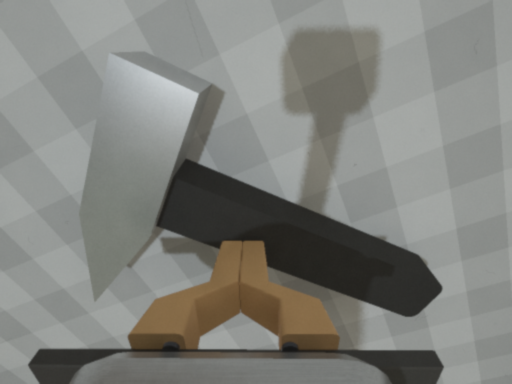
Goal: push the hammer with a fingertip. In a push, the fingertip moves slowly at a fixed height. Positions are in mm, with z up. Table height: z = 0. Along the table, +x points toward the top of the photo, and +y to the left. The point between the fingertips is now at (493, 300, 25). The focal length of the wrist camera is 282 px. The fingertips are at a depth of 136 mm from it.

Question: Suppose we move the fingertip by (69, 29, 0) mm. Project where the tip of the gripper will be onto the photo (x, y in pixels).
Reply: (160, 109)

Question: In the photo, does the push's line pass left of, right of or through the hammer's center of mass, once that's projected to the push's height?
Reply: Right of it

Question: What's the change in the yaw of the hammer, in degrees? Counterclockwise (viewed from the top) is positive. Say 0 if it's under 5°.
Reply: 21
